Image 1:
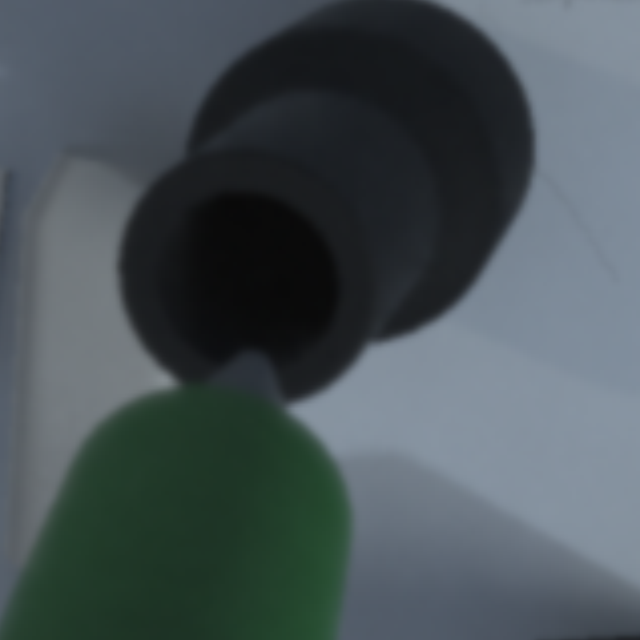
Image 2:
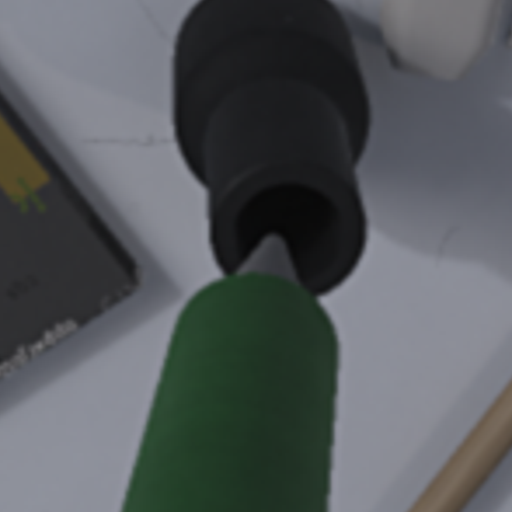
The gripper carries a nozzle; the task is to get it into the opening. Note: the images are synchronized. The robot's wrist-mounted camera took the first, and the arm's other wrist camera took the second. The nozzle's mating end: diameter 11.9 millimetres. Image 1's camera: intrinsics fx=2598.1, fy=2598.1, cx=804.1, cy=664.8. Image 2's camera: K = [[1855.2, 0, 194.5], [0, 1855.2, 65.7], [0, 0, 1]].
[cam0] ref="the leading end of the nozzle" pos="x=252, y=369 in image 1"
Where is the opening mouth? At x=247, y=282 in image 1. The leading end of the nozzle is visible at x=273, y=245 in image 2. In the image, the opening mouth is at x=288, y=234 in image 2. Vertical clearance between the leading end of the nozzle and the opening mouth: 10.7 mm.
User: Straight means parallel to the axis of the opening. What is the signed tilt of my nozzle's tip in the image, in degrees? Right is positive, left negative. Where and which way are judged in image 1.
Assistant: -7°

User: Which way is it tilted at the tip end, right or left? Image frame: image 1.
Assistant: left

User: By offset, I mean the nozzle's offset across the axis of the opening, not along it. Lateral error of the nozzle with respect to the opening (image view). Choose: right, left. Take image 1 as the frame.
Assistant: Right

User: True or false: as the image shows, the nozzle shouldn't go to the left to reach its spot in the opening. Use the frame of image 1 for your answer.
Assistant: False

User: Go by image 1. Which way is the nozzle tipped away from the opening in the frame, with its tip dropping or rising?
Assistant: rising

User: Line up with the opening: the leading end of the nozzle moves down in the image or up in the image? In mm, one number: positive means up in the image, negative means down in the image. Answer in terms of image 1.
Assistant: 3.4
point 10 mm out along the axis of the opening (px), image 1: x=215, y=314
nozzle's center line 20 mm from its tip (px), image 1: x=221, y=473
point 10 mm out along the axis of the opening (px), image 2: x=294, y=272
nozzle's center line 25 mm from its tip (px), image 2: x=257, y=339
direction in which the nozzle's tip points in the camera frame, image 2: [0.10, -0.26, 0.96]
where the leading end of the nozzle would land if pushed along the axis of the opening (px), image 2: x=268, y=206
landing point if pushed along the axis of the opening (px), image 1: x=285, y=331
